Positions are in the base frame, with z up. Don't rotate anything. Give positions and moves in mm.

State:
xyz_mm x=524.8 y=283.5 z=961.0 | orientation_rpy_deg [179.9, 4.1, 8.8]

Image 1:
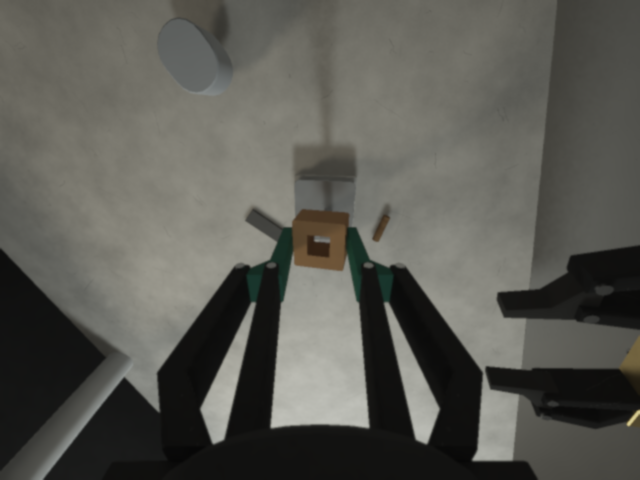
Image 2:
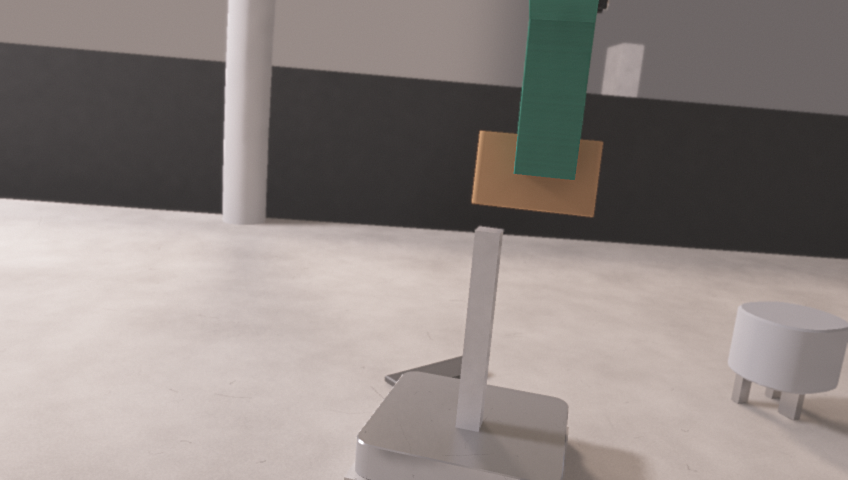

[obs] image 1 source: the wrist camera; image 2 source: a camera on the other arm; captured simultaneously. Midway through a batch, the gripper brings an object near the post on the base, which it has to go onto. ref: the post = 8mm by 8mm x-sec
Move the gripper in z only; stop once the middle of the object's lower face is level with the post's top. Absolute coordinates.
x=524.8 y=283.5 z=953.0

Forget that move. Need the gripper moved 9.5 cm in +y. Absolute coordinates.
x=524.8 y=378.5 z=961.0
